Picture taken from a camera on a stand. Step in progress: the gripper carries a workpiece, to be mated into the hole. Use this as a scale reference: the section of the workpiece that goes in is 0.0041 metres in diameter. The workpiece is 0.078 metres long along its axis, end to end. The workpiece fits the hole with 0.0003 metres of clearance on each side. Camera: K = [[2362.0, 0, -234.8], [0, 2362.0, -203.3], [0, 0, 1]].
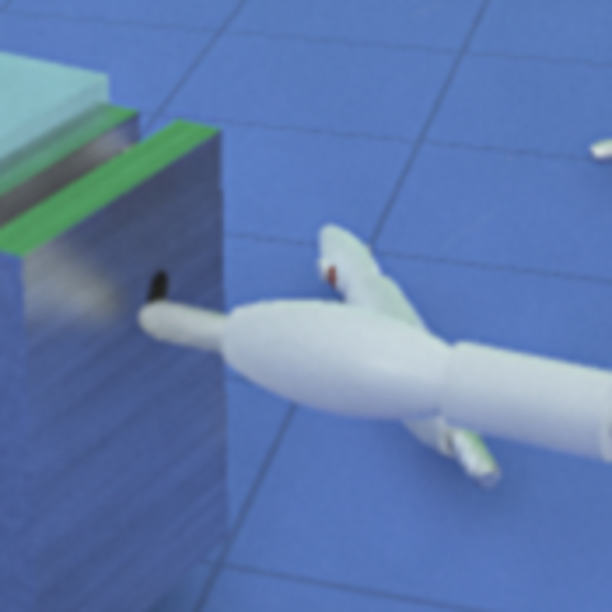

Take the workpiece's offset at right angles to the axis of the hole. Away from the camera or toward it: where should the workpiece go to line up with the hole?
Away from it
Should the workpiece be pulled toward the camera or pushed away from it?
pushed
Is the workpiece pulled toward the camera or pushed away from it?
pulled
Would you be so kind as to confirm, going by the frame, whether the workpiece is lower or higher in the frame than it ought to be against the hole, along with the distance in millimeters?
Lower, 3.3 mm
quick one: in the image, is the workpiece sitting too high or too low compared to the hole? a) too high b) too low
b
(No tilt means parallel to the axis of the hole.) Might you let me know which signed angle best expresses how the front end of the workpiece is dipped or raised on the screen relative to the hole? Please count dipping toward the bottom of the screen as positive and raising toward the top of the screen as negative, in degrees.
+3°
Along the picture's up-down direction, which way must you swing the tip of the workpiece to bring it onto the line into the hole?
Upward
